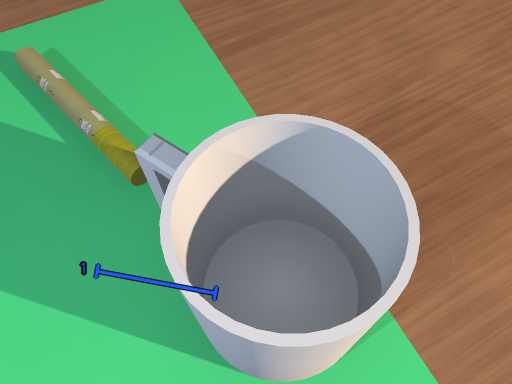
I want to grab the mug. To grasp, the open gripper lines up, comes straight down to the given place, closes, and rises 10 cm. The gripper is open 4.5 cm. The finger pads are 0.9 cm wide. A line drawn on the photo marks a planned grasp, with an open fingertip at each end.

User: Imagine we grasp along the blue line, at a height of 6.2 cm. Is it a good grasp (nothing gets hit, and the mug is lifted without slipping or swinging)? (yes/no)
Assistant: yes
